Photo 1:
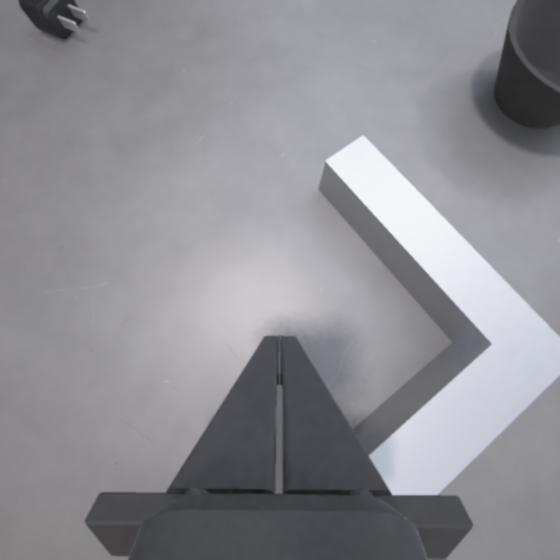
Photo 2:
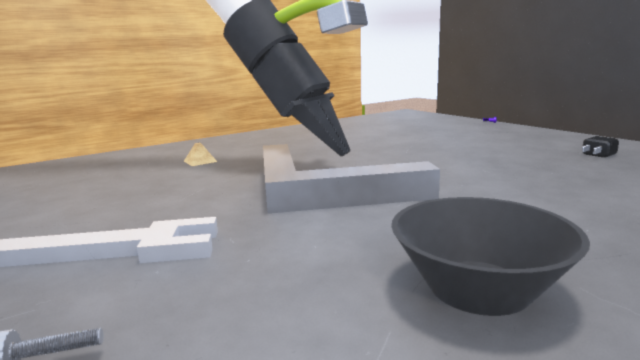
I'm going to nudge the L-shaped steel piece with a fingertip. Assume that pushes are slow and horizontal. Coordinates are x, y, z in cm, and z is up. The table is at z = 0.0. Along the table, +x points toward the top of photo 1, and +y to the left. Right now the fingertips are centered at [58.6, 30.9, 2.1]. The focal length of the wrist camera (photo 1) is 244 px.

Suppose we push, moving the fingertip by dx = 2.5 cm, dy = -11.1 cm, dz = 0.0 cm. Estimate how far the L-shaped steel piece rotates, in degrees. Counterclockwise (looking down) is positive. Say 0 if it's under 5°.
-10

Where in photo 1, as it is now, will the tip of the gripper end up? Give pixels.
[487, 291]

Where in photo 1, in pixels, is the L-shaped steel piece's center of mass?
[417, 330]
